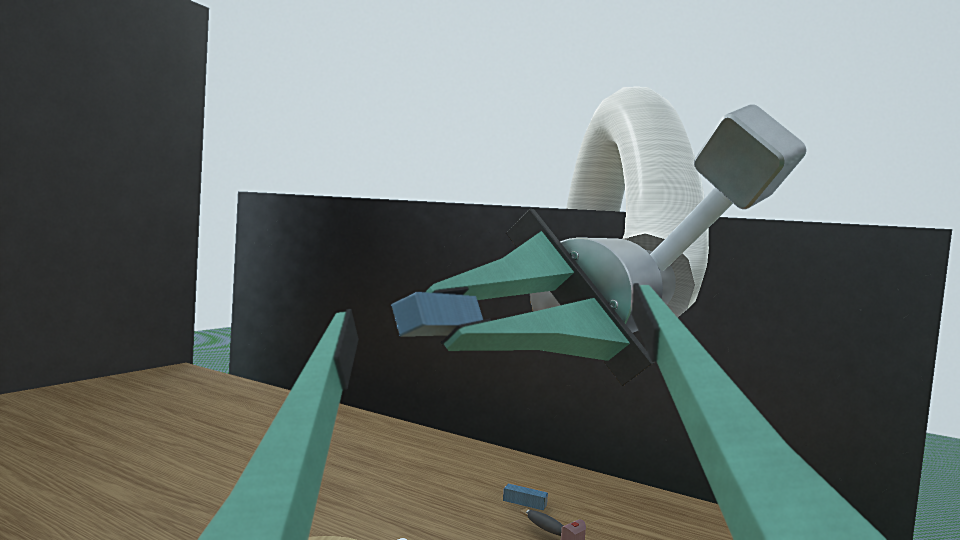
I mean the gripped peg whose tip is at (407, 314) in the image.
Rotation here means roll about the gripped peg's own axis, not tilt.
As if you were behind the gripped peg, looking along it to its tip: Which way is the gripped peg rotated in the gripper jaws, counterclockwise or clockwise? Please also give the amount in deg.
counterclockwise, 17°
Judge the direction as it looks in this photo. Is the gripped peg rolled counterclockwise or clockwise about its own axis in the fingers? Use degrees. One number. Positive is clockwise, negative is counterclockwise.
17
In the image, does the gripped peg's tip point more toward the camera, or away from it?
toward
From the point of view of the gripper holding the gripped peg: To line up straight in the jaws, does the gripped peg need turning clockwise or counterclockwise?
clockwise
